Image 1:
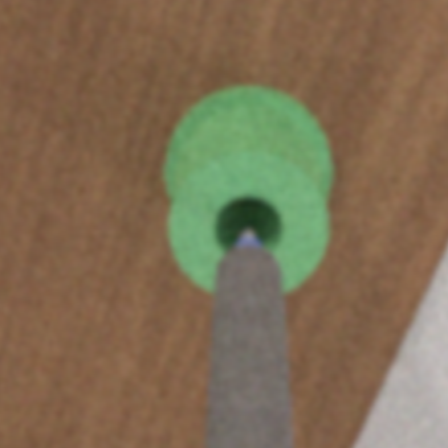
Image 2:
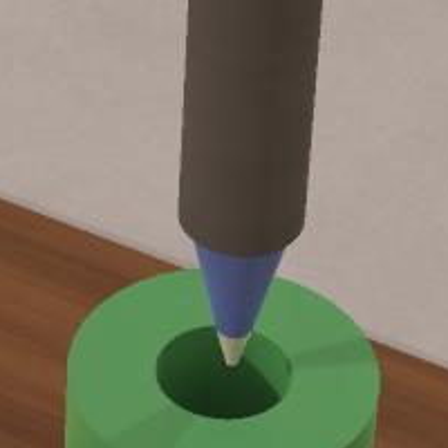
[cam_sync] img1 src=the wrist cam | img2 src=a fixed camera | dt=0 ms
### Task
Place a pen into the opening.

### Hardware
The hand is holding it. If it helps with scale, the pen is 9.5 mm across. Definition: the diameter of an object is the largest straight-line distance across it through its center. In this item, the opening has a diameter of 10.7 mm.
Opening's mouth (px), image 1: (248, 228)
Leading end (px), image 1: (248, 235)
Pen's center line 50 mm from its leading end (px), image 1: (248, 402)
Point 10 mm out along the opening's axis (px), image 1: (248, 255)
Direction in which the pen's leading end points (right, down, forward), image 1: [0.08, -0.41, 0.91]
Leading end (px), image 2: (231, 361)
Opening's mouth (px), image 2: (223, 371)
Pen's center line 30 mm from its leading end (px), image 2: (251, 55)
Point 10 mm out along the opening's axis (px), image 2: (230, 275)
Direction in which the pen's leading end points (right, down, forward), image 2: [-0.06, 0.70, 0.71]
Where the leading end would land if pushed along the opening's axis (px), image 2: (231, 372)
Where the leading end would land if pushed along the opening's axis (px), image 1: (248, 232)

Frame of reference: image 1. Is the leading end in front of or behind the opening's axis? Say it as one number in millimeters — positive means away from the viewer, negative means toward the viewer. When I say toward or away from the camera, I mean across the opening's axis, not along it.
0.6

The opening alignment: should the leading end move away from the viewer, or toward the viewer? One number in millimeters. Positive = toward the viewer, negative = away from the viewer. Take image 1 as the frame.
0.6
